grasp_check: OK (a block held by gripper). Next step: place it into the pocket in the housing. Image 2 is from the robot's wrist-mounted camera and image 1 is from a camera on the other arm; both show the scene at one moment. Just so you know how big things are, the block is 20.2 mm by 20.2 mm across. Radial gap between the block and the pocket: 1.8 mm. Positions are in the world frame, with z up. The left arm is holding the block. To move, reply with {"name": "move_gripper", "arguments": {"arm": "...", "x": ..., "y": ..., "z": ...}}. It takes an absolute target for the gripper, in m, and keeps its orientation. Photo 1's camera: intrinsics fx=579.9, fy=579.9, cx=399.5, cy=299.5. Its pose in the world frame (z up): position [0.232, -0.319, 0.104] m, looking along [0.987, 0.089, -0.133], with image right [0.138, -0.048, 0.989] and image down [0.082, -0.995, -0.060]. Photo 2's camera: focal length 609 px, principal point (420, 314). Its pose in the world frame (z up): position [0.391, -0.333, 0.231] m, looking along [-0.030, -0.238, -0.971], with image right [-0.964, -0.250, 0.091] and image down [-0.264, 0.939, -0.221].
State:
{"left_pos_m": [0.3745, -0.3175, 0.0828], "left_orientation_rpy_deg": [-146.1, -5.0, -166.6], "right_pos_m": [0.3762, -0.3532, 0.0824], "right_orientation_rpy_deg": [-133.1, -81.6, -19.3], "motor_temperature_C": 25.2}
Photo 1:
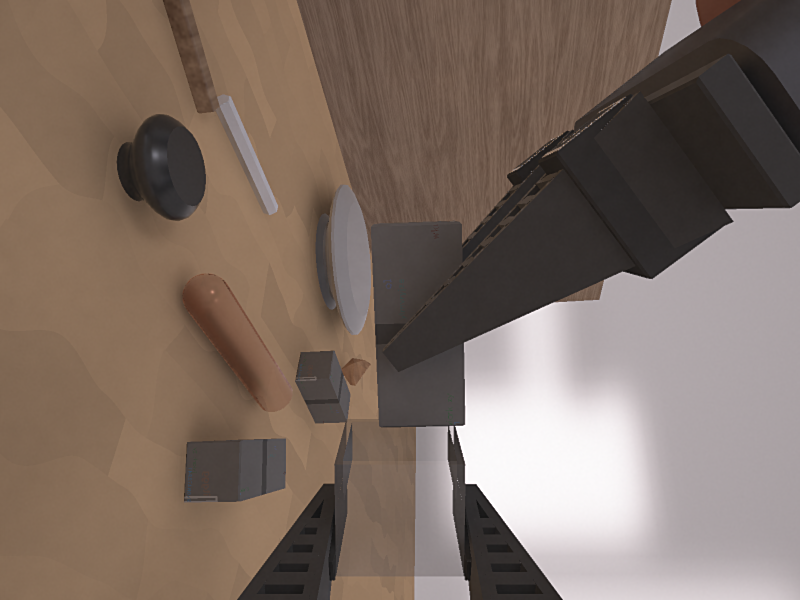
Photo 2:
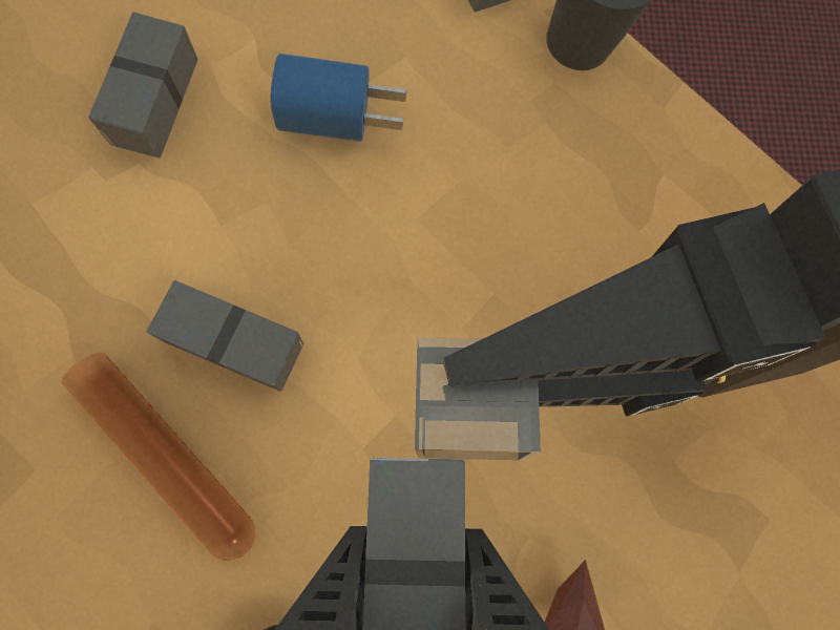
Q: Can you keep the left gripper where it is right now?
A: {"name": "move_gripper", "arguments": {"arm": "left", "x": 0.3745, "y": -0.3175, "z": 0.0828}}
